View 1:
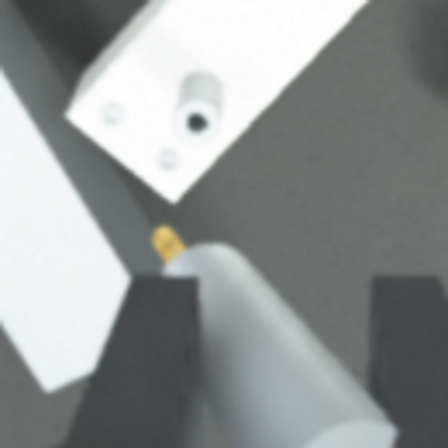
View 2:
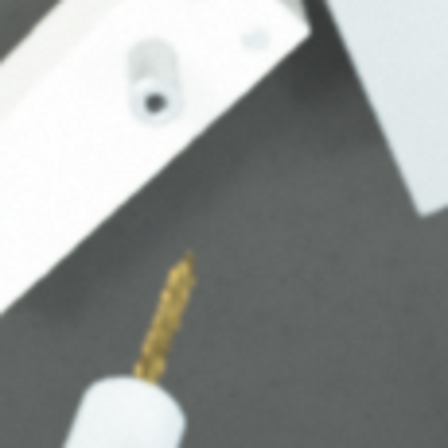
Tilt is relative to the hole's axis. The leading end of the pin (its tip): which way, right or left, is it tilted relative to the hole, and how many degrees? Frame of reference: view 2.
Right, 19°
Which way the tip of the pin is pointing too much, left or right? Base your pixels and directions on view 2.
It points too much to the right.
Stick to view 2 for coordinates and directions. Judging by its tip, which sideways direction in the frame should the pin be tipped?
Left
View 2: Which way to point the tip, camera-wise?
Away from the camera.
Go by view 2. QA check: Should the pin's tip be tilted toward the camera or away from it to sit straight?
The tip should be tilted 8° away from the camera.
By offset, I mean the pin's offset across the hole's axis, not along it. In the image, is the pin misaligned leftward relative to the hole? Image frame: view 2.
No
